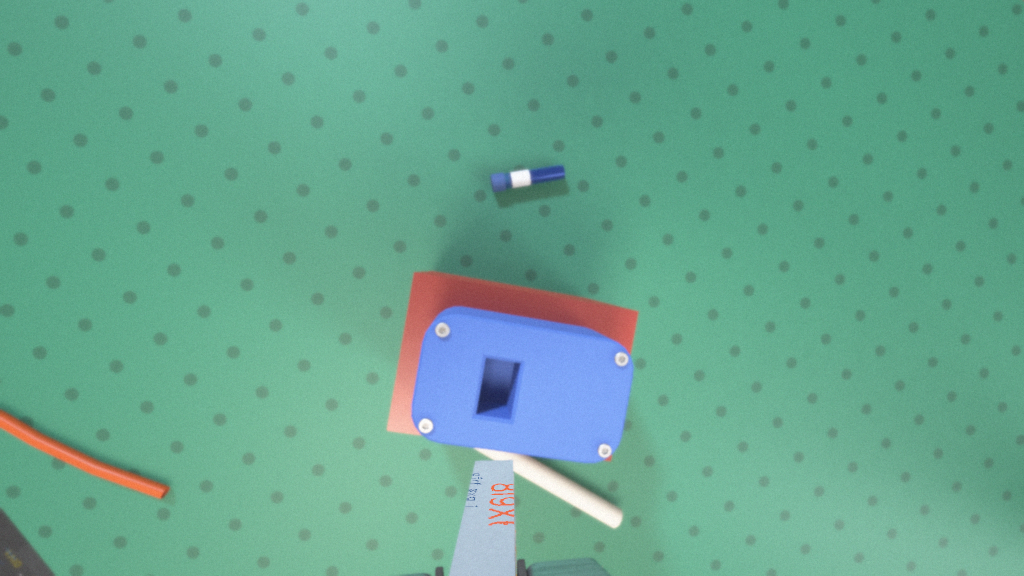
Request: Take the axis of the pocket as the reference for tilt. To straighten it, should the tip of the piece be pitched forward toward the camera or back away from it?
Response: The tip should be pitched forward toward the camera.
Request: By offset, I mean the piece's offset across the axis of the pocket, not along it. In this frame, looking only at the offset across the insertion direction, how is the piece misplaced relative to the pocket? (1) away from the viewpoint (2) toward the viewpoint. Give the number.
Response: 1
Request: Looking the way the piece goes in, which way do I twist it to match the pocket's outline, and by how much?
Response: Clockwise, 12°
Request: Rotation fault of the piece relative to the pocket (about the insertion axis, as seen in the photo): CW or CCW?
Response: CCW
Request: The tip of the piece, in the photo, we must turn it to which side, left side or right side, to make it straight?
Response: left
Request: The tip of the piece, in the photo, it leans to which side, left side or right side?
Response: right
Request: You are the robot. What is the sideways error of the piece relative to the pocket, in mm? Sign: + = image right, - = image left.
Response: -4.9 mm
